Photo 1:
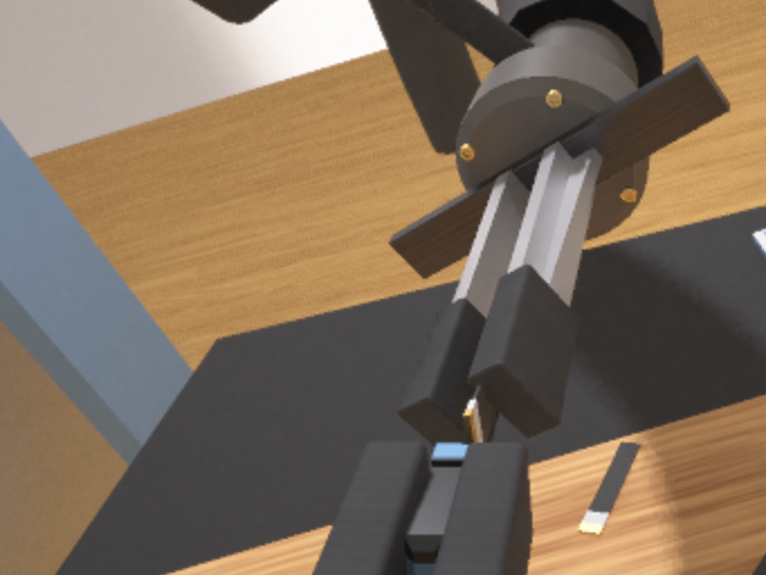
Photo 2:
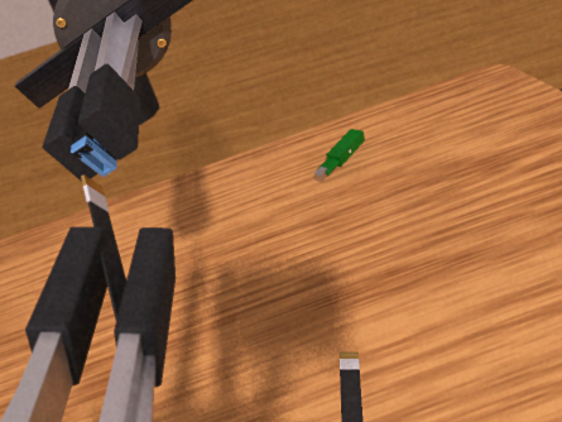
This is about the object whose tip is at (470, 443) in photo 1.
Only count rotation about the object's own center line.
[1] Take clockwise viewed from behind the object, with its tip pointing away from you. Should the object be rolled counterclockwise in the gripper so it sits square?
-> no
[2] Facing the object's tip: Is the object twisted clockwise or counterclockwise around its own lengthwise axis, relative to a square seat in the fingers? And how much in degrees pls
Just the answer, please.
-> clockwise, 22°
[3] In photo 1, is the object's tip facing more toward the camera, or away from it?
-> toward
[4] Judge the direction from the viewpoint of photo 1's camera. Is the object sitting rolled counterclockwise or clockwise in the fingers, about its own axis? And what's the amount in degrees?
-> clockwise, 22°
